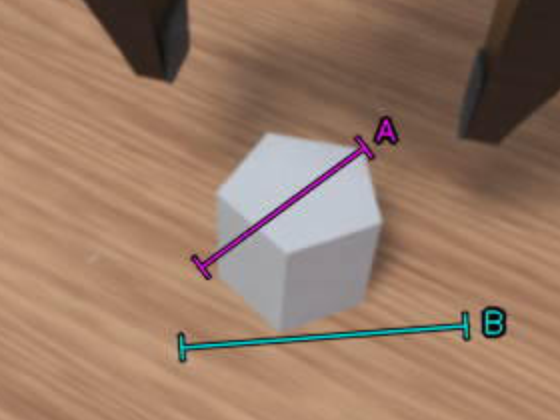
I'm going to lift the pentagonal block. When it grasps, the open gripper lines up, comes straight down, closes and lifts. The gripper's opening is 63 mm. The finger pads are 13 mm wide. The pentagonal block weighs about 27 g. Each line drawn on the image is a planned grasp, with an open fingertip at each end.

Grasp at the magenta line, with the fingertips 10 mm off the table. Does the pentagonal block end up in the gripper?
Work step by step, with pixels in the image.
Open fingertips: [201, 267] and [364, 147]
Way in: clear.
The fingers overlap it by 22 mm from their tips.
Width at the pads: 31 mm
Once gripped, the pads press on it about 20° from head-on.
Weight: about 27 g
Center of mass: [298, 232], 13 mm horizontally from the middle of where it's gripped
The pads can hold that.
Answer: Yes
